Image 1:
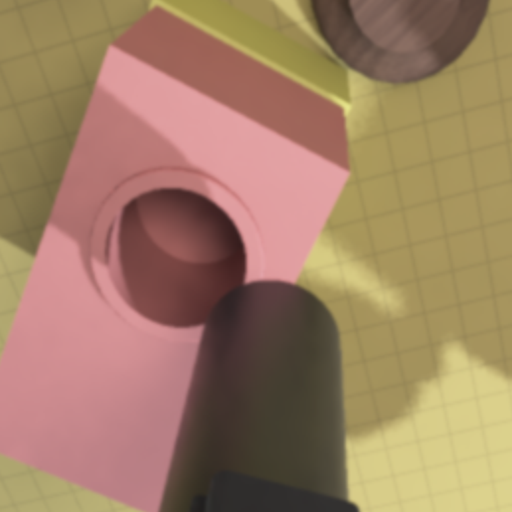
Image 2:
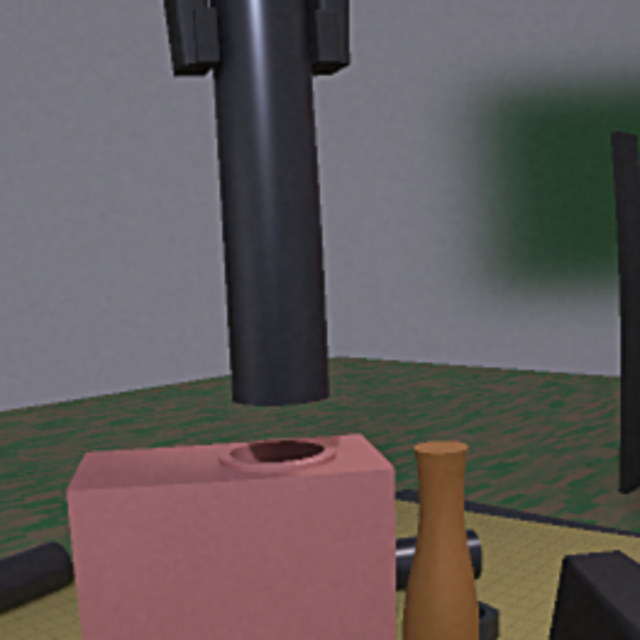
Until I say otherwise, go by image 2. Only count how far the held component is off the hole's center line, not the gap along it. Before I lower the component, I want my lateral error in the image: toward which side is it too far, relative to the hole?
The right.
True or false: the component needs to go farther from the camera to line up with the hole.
True
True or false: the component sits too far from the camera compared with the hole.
False
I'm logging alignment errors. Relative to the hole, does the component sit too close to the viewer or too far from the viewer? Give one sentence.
It sits too close to the viewer.
